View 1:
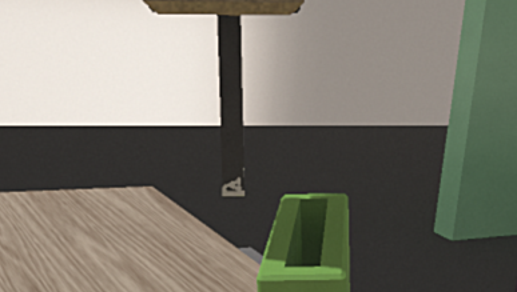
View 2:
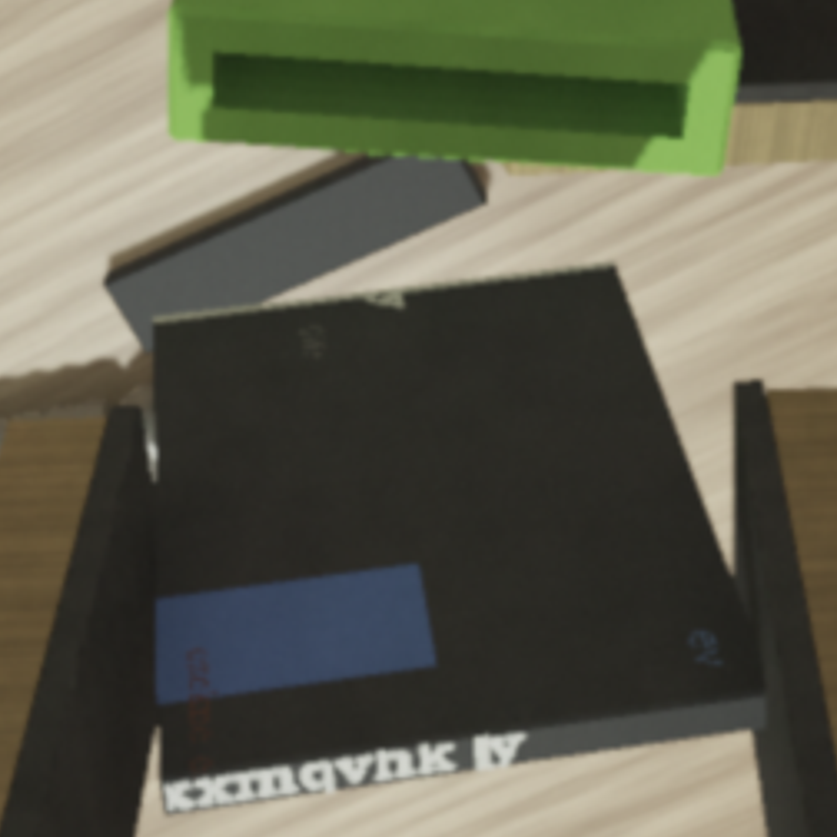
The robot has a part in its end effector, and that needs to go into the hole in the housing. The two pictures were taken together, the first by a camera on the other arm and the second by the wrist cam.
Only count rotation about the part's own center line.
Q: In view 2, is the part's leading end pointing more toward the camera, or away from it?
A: away
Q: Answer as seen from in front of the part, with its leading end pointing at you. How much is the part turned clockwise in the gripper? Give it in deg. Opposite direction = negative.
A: -0.1
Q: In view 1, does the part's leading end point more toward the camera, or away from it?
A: away
